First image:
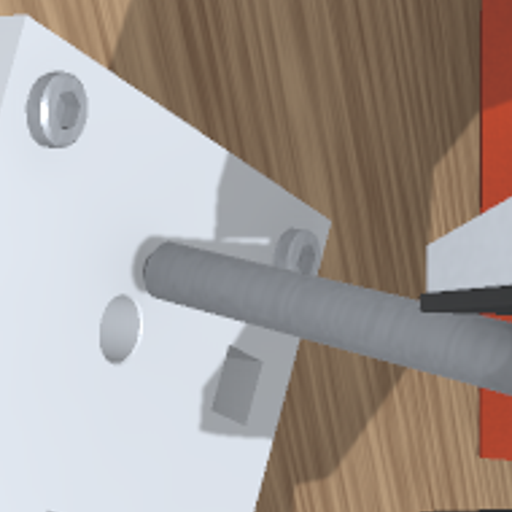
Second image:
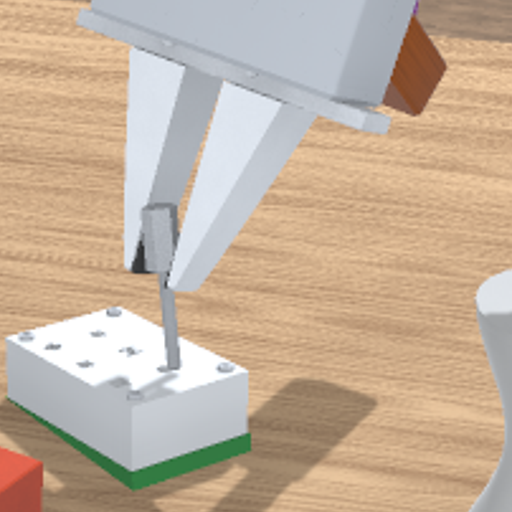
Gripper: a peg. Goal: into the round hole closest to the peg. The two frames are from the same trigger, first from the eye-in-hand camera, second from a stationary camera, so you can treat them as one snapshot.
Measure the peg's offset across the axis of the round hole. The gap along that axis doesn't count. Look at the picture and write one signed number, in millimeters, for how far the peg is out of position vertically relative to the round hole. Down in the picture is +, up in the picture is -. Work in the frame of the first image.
-5 mm
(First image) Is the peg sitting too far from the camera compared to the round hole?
Yes
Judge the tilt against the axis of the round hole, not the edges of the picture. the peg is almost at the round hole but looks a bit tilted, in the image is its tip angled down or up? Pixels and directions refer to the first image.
its tip is angled up.
